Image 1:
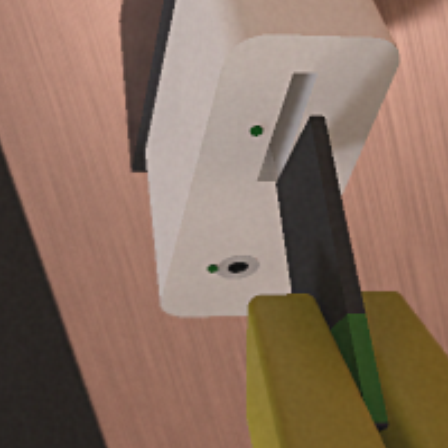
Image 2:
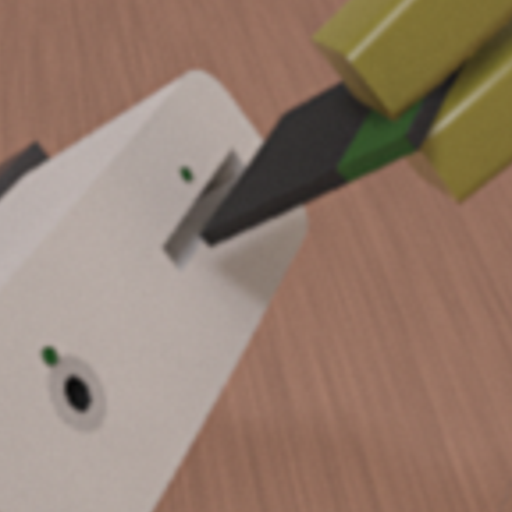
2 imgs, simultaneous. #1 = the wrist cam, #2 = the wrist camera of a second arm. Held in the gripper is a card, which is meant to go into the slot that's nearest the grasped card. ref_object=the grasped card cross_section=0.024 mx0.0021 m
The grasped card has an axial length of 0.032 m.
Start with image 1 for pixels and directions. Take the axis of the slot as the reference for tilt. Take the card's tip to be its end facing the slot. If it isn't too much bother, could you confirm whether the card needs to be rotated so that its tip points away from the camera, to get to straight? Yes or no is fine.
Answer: Yes
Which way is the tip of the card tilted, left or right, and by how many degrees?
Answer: Right, 7 degrees
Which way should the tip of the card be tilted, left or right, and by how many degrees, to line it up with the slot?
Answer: Left, 7 degrees
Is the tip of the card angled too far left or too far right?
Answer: Too far right
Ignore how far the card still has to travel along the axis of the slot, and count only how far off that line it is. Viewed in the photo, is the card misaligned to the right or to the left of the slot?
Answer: Right
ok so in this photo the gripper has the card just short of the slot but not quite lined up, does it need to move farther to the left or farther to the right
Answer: farther to the left
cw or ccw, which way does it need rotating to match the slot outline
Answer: cw
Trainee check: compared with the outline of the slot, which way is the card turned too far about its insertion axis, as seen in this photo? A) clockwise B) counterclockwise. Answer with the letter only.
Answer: B
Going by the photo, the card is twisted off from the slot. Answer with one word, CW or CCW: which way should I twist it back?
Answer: CW
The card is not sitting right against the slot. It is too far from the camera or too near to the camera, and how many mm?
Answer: Too near to the camera, by 2.2 mm.
